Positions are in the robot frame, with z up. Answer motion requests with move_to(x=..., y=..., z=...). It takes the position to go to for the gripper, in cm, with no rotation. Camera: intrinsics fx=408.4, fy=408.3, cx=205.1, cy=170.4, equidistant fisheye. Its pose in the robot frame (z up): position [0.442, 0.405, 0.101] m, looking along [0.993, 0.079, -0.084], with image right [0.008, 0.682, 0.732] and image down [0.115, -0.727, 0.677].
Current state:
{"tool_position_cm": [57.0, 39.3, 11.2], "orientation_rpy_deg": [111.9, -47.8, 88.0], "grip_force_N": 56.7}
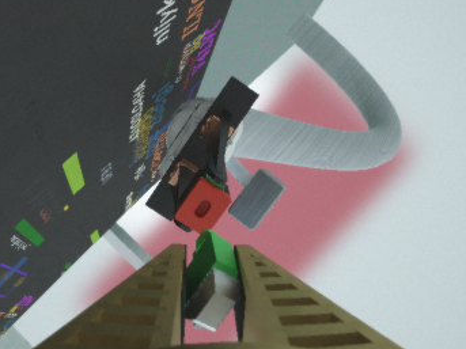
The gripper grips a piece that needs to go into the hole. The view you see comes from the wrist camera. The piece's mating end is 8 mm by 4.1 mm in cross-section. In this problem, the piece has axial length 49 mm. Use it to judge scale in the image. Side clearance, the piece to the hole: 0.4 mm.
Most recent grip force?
56.7 N
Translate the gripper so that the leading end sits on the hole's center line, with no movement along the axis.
move_to(x=56.9, y=39.4, z=11.1)
